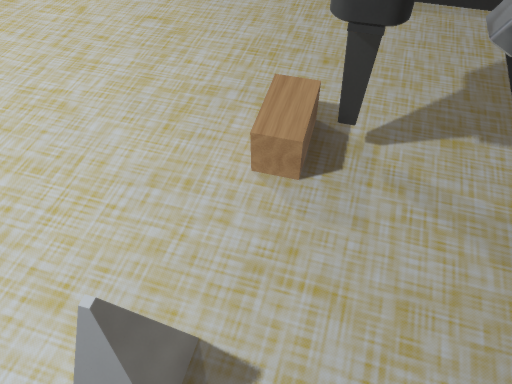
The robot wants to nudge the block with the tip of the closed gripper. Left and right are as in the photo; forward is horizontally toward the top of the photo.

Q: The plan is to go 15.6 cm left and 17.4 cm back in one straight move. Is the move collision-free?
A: No
